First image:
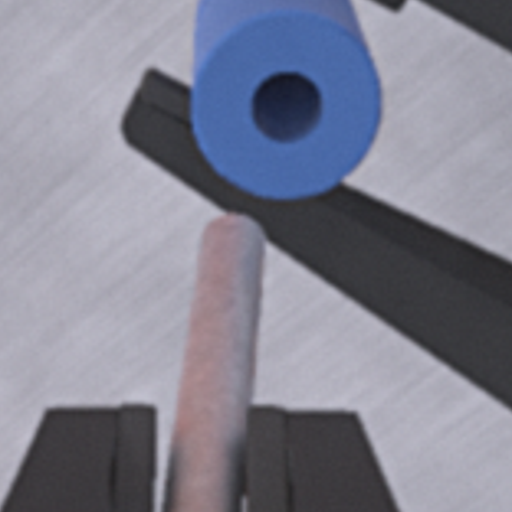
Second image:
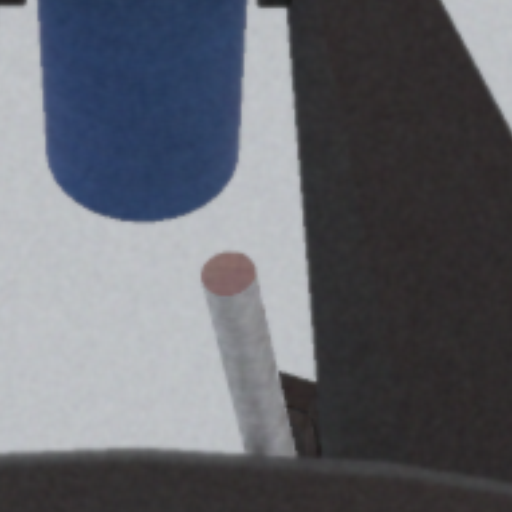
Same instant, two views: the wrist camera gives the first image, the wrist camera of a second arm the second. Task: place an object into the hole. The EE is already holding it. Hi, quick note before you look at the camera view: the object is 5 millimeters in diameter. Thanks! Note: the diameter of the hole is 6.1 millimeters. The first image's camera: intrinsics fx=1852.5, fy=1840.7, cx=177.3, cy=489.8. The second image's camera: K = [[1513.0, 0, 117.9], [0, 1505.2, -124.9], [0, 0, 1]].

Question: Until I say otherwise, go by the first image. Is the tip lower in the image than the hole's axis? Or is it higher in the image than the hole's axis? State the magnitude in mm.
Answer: 6.3 mm lower
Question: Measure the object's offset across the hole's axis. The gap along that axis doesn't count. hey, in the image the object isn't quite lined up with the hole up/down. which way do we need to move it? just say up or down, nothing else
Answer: up
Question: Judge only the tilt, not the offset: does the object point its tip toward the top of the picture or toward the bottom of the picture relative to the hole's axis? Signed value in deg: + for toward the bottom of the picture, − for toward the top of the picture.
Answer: -10.1
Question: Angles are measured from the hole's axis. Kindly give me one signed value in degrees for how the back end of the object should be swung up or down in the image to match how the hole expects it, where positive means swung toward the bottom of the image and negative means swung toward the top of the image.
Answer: -10.1°
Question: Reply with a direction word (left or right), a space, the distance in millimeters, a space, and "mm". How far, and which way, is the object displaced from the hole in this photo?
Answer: left 4.6 mm
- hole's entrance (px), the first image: (287, 107)
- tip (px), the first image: (232, 243)
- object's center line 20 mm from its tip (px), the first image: (217, 382)
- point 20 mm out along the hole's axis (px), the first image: (297, 171)
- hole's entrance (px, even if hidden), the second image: (142, 150)
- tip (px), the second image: (228, 273)
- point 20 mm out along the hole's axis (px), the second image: (142, 300)
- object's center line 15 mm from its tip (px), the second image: (251, 374)
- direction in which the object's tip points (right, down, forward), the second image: [-0.19, -0.80, -0.57]
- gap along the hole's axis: 17.6 mm
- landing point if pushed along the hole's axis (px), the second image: (235, 140)
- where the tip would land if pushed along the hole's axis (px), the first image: (230, 181)
